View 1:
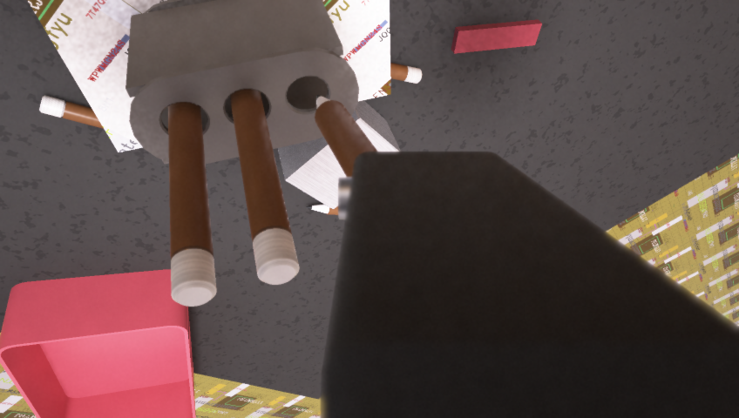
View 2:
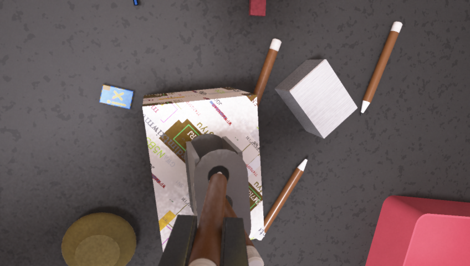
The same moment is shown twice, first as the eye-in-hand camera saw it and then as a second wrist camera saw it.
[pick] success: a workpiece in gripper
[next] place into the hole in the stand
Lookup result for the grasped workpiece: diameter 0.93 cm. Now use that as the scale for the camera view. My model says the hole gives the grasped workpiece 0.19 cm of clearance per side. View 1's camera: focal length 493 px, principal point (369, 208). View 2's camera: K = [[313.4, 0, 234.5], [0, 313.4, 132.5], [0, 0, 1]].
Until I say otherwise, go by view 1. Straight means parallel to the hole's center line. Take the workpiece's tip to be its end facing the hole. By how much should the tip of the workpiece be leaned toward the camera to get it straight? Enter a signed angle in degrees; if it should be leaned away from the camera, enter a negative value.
15°
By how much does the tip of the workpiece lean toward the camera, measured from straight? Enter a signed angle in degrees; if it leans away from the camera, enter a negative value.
-15°
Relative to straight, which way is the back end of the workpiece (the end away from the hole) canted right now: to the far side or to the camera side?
Camera side
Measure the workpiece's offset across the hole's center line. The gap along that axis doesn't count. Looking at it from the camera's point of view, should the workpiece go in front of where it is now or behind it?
front
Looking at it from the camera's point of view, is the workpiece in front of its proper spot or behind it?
behind
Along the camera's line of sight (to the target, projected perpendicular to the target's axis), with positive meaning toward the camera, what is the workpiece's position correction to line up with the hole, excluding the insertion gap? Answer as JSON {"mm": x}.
{"mm": 1}
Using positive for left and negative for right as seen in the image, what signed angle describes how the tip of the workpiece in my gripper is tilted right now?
5°
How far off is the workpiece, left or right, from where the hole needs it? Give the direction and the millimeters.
3 mm right
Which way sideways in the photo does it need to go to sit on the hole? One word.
left
